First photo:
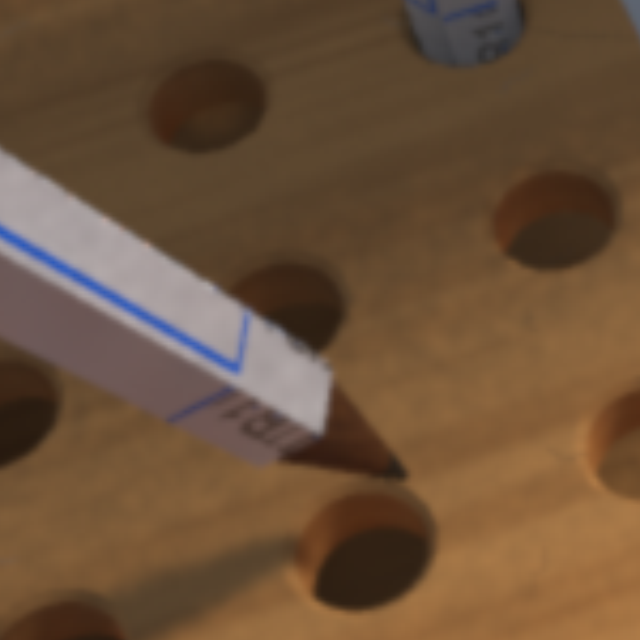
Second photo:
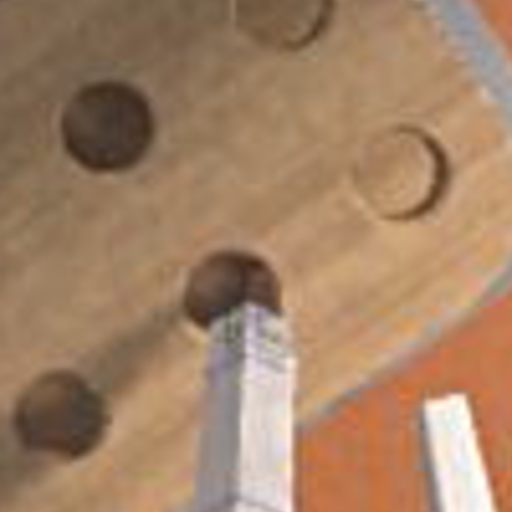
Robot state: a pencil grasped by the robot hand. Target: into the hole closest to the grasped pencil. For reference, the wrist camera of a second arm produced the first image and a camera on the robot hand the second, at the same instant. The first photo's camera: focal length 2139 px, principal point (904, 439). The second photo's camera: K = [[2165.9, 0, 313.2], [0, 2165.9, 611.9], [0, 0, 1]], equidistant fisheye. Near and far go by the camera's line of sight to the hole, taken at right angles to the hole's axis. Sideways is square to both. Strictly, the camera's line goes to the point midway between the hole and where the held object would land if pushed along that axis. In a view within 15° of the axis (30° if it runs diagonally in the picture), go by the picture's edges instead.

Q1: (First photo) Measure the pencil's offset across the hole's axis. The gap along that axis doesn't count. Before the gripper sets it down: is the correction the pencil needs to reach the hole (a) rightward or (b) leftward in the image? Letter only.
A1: b
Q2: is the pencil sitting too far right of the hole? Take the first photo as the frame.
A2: yes
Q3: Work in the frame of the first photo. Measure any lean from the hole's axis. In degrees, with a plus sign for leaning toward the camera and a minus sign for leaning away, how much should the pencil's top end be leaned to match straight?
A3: -7.2°
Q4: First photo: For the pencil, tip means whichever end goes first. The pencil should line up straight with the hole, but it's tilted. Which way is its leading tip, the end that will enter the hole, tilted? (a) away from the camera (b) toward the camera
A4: a
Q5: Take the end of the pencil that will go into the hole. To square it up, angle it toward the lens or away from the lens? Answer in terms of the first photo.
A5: Toward the lens
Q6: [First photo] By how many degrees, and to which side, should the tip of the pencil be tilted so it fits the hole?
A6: 16.9° to the left
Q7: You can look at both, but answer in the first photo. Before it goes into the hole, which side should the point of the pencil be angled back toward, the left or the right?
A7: It should be angled back toward the left.
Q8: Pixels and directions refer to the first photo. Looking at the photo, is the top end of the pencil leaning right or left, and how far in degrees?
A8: Left, 16.9°
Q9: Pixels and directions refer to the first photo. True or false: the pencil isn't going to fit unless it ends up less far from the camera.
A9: True
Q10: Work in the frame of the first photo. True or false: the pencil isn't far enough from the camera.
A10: False
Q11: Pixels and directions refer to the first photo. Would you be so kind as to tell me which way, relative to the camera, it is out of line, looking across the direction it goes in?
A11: Away from the camera
